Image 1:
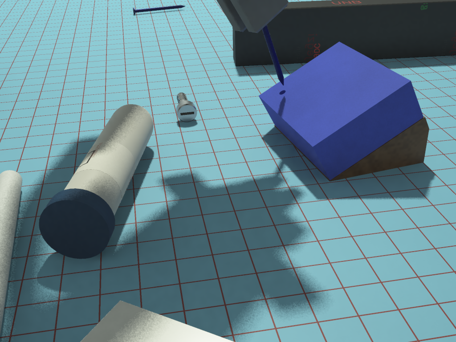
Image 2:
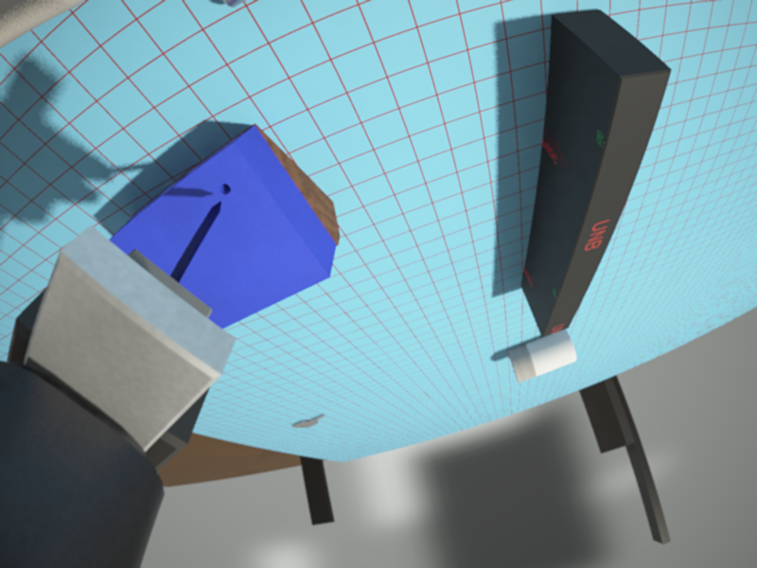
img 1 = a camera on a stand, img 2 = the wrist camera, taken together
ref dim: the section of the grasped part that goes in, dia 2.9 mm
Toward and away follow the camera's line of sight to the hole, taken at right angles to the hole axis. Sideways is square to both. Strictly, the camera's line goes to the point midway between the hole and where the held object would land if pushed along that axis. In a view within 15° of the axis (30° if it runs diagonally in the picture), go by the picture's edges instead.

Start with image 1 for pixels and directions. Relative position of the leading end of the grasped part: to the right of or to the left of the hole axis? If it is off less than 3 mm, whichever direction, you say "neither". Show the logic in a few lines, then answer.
Leading end at (283, 85), hole at (282, 92)
Gap along the axis ≈ 4.0 mm
Pushed straight in, it lands at (286, 91)
Its miss has a component of 4.1 px to the right
Scale that way ≈ 1.94 px/mm
Offset = 4.1 / 1.94 = 2.1 mm
Answer: neither
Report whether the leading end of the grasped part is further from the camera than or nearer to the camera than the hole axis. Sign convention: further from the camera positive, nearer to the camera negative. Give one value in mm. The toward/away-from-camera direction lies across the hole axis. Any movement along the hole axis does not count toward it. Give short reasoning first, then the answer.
Image 1: leading end at (283, 85), hole at (282, 92)
Image 2: leading end at (220, 201), hole at (225, 189)
Let g be the gap along the axis, d the offset away from image 1's camera, and s the offset to the right in image 1
s ≈ 2.1 mm
In image 1 it looks 3.0 mm out along the axis: 0.87 g + 0.5 d = 3.0
In image 2 it looks 3.6 mm out along the axis: 0.5 g - 0.78 d + 0.37 s = 3.6
Solving: g = 4.0 mm, d = -1.0 mm
Answer: -1.0
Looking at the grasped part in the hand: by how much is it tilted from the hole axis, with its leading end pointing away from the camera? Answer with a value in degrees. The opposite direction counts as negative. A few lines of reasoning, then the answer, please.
If it were straight, the grasped part would be seen about 61° from end-on
It's seen about 56° from end-on
Its back end leans 61 - 56 = 5° nearer to the camera, so its leading end points further from the camera
Answer: 5
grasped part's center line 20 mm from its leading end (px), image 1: (272, 53)
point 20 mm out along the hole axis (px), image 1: (266, 61)
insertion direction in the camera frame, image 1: [0.46, 0.69, 0.56]
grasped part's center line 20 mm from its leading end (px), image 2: (195, 243)
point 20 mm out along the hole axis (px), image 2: (200, 218)
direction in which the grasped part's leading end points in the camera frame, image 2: [0.06, -0.69, 0.73]
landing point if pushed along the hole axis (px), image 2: (225, 196)
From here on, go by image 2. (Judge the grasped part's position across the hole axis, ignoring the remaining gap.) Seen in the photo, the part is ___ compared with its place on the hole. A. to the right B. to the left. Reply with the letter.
A
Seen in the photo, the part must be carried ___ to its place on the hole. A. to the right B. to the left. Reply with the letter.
B
